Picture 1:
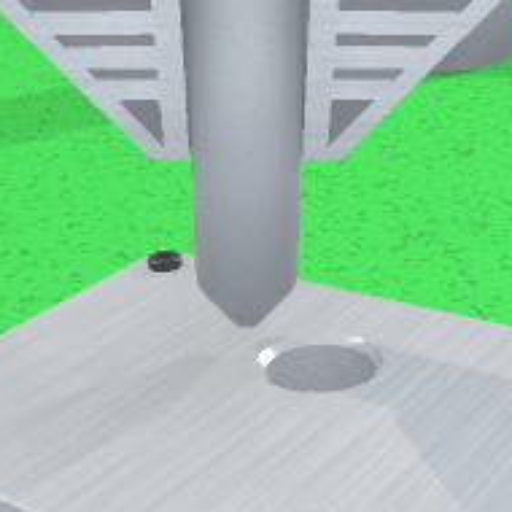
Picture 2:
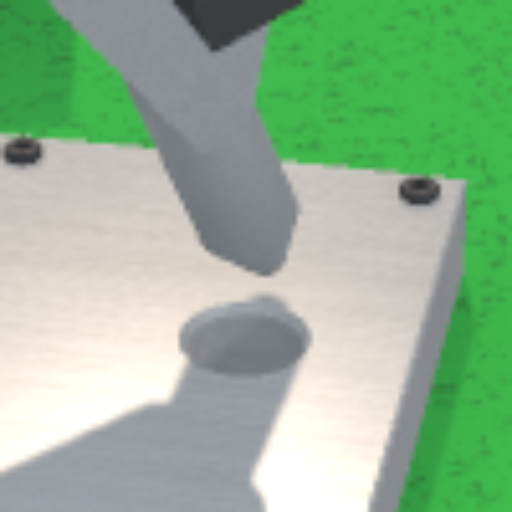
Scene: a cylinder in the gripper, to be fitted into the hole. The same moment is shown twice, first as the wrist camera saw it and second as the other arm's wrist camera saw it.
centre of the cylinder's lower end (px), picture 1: (246, 315)
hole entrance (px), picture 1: (320, 361)
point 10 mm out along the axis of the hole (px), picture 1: (317, 288)
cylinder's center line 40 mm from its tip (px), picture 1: (245, 59)
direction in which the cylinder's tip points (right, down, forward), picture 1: [0.00, 0.74, 0.67]
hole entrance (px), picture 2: (244, 338)
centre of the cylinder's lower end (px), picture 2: (268, 263)
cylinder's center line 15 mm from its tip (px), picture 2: (229, 177)
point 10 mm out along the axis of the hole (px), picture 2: (244, 267)
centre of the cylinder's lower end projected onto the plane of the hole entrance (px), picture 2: (268, 288)
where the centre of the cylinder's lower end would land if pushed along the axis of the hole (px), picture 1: (248, 340)

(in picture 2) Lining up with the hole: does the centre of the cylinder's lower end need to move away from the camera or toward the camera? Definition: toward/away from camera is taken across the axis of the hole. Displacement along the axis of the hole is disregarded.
toward

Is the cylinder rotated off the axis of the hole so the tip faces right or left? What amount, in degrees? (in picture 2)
right, 18°

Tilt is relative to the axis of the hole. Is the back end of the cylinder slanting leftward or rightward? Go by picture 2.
It slants leftward.

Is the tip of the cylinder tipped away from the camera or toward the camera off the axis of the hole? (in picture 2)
away

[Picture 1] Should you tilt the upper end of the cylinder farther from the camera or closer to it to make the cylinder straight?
farther

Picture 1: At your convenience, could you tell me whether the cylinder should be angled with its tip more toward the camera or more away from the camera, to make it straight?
Toward

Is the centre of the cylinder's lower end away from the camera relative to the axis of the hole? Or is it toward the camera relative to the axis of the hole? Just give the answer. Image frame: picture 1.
away

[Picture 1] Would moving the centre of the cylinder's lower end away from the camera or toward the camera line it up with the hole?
toward
